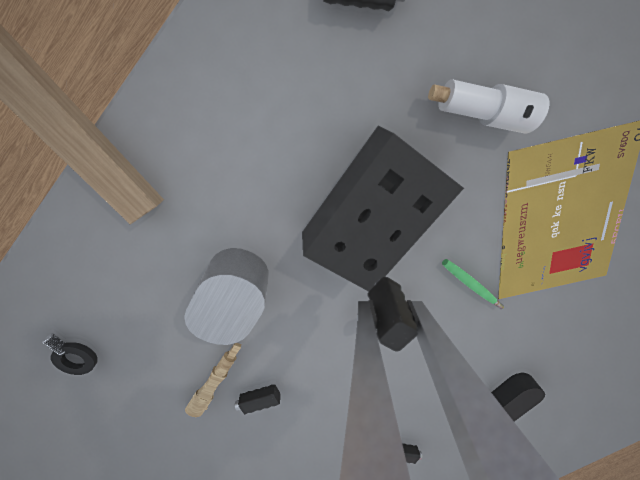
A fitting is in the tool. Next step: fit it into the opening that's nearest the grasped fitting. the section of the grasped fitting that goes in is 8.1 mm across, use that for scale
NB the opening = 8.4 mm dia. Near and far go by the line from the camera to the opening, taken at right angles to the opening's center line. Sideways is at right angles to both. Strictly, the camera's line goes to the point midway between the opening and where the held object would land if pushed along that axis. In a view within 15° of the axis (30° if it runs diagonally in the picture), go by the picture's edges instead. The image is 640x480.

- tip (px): [382, 284]
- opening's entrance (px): [370, 264]
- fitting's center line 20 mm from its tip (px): [390, 310]
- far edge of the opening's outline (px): [373, 270]
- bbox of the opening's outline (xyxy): [363, 258, 377, 270]
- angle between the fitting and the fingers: 0°
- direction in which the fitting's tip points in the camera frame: [0.00, -0.46, 0.89]
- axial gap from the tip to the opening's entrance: 19.5 mm
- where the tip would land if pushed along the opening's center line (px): [373, 264]
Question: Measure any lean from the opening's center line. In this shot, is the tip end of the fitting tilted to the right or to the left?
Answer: It's tilted to the right.
